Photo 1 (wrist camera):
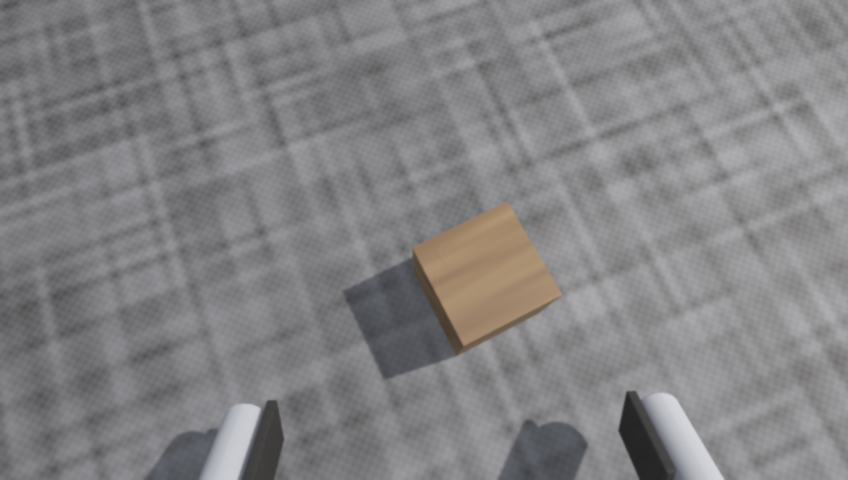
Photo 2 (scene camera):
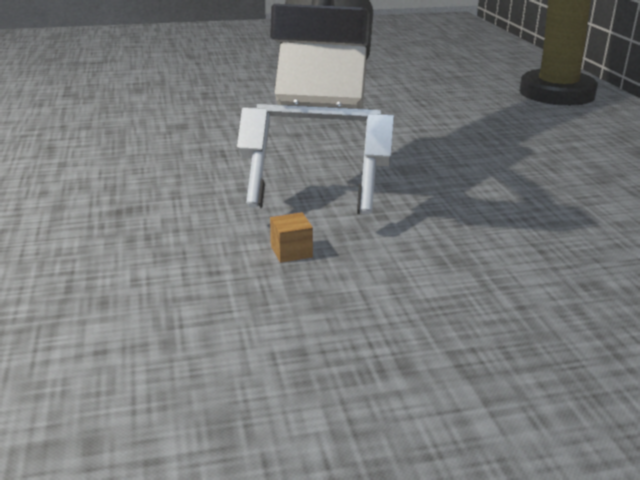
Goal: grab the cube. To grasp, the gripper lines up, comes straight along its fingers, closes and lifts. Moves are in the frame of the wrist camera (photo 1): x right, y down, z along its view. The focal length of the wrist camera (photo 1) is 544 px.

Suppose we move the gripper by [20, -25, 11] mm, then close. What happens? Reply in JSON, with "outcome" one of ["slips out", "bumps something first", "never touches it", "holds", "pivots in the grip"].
{"outcome": "holds"}

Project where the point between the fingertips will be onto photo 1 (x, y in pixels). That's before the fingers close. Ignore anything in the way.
[534, 296]

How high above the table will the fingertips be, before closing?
17 mm
